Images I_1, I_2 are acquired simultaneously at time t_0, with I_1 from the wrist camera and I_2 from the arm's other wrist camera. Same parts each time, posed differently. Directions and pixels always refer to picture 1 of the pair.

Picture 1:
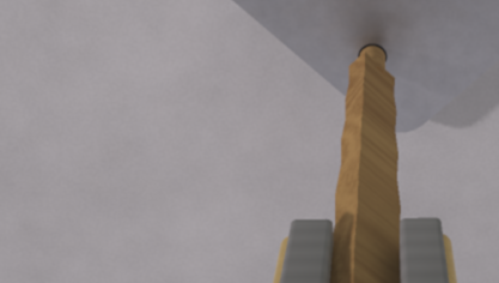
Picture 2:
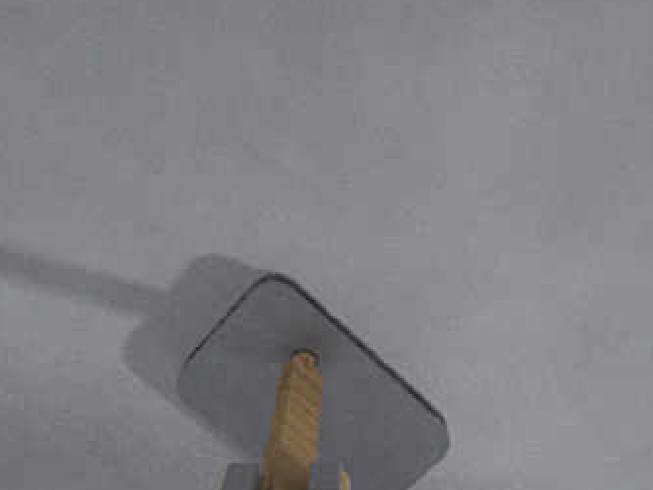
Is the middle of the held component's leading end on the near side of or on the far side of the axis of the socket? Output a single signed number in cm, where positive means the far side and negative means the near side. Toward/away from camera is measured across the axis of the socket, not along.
0.0
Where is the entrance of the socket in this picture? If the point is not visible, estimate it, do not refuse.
(372,56)

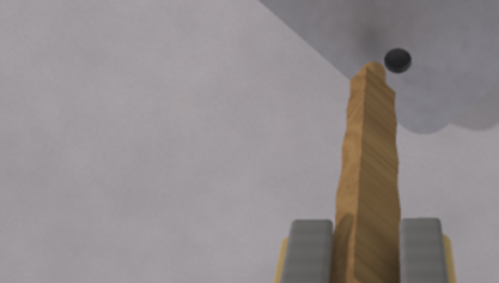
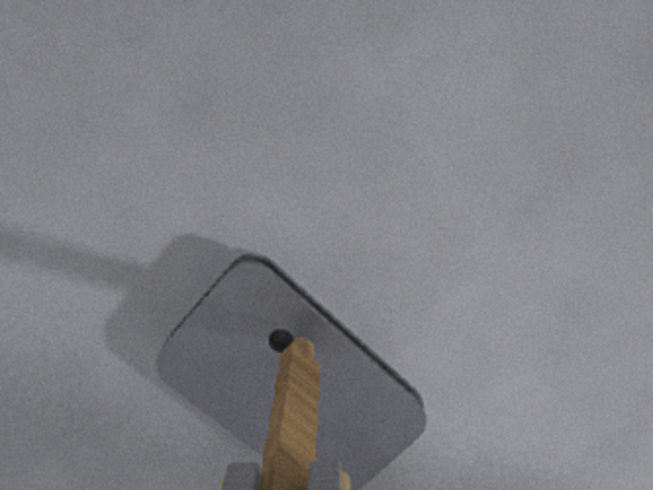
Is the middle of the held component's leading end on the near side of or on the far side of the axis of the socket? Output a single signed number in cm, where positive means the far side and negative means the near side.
0.0
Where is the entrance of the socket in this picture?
(397,60)

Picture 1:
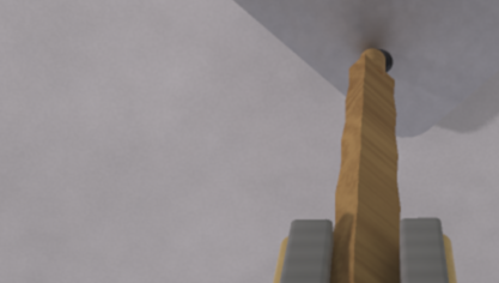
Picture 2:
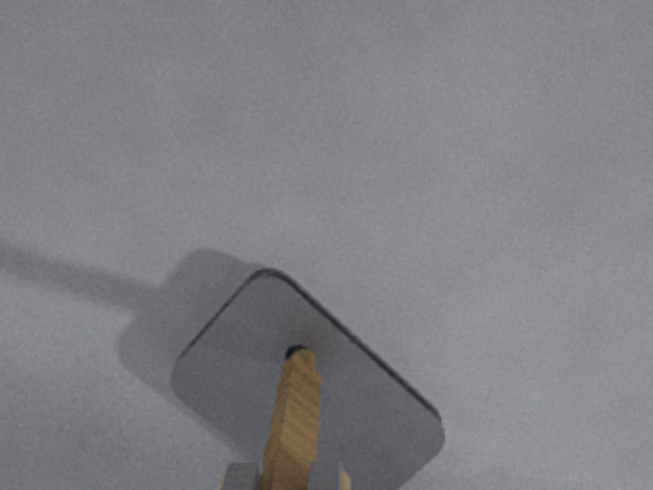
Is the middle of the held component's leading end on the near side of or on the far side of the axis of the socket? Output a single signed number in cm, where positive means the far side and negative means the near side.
-0.1
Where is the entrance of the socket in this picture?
(378,62)

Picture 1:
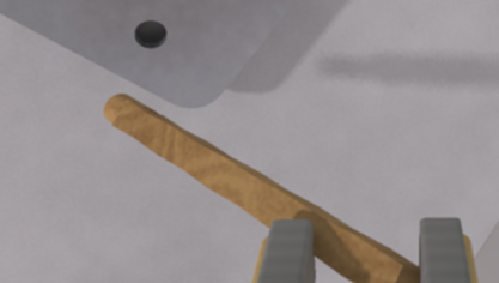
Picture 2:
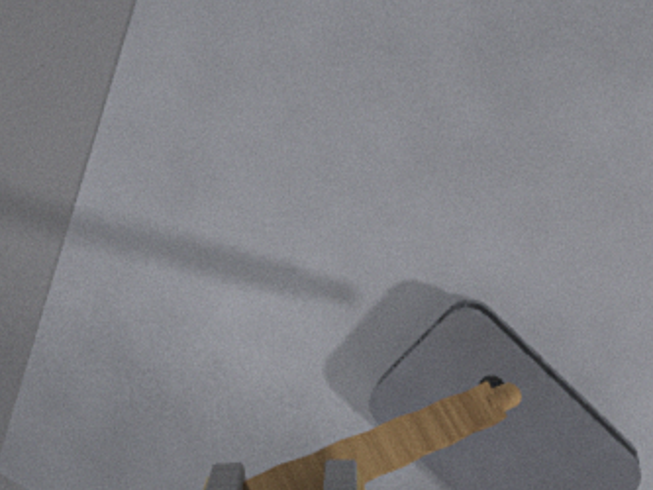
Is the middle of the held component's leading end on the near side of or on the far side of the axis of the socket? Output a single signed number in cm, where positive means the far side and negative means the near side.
0.9
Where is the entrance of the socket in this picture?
(150,34)

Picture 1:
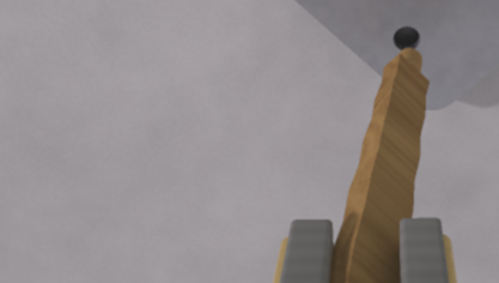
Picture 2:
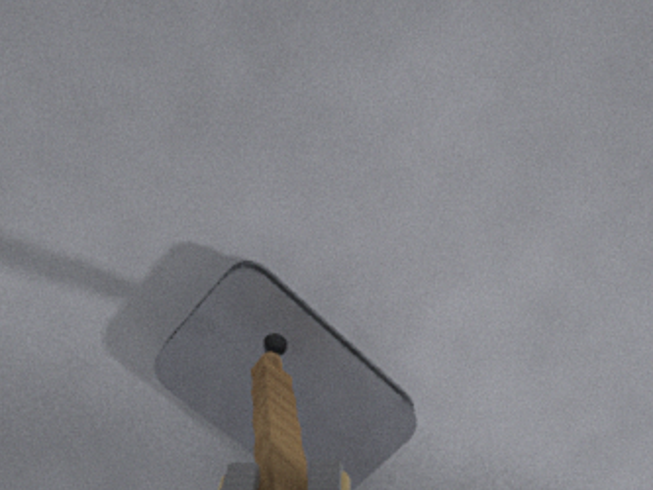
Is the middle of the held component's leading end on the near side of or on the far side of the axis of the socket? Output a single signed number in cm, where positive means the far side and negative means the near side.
0.0
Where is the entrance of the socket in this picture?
(406,38)
